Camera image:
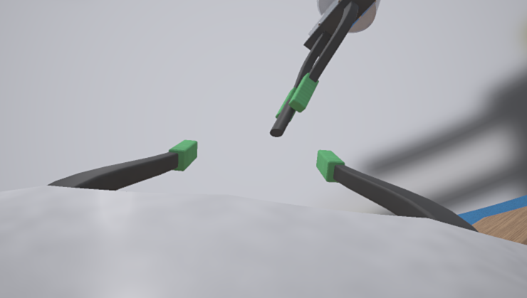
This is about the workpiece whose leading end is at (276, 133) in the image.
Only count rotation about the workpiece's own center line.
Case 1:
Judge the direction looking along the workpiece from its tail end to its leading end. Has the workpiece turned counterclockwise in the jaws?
Yes
